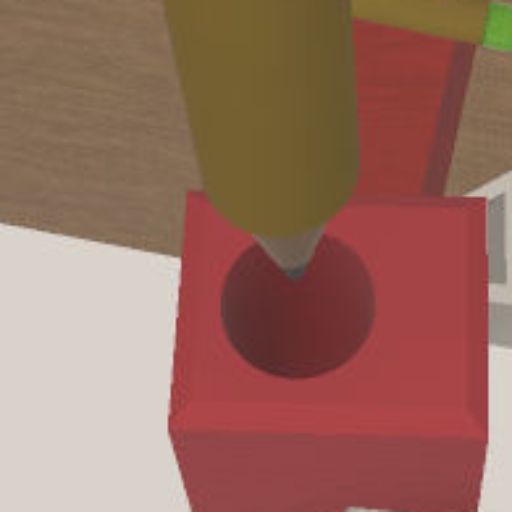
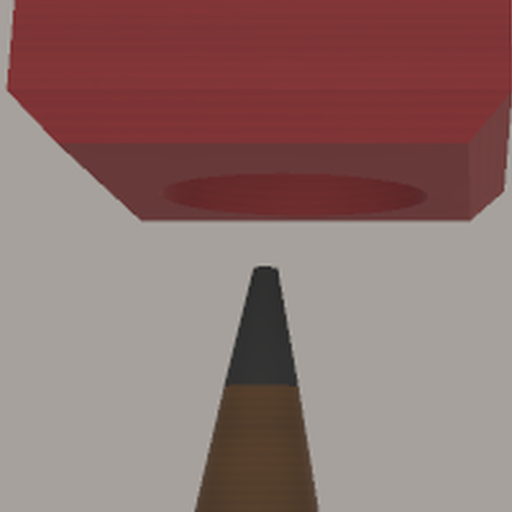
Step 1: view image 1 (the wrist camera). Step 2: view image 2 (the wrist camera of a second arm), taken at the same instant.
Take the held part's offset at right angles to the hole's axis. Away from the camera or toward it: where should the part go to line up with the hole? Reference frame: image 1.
Toward it
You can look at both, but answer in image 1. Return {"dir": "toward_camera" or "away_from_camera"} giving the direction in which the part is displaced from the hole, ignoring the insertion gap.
{"dir": "away_from_camera"}
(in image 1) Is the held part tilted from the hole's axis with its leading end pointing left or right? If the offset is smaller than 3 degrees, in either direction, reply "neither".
neither
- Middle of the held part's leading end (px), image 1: (295, 273)
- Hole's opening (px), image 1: (298, 302)
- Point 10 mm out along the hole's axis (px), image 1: (294, 263)
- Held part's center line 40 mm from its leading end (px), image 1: (268, 80)
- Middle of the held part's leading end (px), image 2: (265, 267)
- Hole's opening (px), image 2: (294, 196)
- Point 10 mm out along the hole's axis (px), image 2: (288, 384)
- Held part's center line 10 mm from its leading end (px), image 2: (258, 461)
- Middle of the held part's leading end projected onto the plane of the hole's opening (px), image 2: (268, 196)
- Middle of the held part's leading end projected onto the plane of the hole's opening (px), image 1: (296, 288)
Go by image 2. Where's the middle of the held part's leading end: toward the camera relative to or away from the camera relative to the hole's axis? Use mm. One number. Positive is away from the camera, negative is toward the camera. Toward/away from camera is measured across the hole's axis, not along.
0.4
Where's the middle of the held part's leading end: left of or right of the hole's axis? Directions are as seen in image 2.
Left
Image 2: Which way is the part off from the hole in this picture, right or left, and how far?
Left, 1.4 mm
